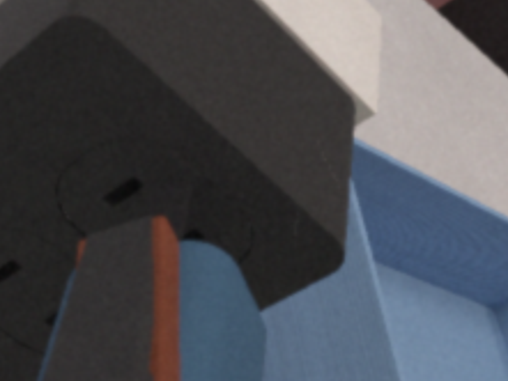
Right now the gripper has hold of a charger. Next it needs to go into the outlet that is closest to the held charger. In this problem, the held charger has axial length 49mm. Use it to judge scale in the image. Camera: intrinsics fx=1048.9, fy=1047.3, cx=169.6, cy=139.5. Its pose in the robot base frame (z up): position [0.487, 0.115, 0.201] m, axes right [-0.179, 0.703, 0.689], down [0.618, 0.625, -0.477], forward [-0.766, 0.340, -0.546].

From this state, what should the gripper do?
Roll the charger 23 deg counterclockwise, as seen from its back end. Move the charger 5 mm left and 4 mm to the far side. Then slide it straight in.
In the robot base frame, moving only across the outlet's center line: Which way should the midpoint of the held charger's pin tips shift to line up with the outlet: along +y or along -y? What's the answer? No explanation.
-y
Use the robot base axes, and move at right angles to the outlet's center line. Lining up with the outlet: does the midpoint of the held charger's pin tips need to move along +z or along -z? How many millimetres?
-z, 6 mm
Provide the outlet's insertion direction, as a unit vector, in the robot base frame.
[-1.00, 0.00, 0.00]
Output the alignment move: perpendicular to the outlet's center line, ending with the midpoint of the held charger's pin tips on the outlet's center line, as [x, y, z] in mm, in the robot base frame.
[0.0, -2.0, -5.6]
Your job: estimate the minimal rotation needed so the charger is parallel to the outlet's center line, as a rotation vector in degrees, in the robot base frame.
[0, 2, -1]
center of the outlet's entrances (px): [153, 217]
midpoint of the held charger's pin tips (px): [186, 217]
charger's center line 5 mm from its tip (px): [182, 241]
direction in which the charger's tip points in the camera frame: [0.15, -0.61, 0.78]
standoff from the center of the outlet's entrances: 2 mm
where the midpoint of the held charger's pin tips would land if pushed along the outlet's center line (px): [189, 209]
